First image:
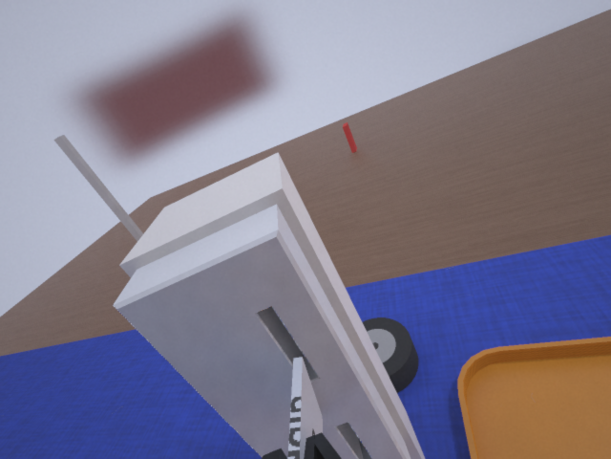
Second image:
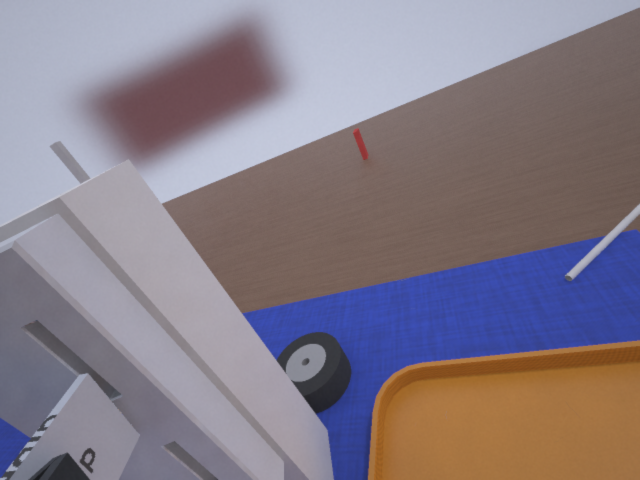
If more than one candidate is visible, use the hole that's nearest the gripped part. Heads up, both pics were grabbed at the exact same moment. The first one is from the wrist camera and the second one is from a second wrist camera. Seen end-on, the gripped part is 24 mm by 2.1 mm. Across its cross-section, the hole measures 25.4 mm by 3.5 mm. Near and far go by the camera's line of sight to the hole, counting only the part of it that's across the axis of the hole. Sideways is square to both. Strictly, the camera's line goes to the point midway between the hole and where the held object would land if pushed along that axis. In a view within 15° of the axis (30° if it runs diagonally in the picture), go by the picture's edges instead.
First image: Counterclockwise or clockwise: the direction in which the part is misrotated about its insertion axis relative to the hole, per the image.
clockwise
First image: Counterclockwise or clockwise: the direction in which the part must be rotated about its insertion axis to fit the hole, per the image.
counterclockwise
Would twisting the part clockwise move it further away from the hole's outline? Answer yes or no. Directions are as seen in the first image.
Yes
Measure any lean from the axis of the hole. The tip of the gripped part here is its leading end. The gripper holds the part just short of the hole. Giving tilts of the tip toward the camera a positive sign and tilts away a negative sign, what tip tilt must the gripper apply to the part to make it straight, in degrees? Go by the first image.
-3°
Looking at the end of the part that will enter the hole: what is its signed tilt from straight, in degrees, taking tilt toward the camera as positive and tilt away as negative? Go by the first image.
3°
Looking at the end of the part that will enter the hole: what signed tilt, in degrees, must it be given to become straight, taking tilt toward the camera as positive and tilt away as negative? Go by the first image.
-3°
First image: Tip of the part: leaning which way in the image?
Right
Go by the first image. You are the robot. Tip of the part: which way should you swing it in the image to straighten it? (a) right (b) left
b
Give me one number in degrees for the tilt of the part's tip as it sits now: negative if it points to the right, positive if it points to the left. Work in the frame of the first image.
-7°
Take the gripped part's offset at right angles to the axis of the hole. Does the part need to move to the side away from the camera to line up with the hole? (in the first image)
No
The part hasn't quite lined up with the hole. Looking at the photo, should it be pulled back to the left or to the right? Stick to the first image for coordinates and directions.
It should be pulled back to the left.
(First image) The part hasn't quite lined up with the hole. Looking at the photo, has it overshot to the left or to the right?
It has overshot to the right.
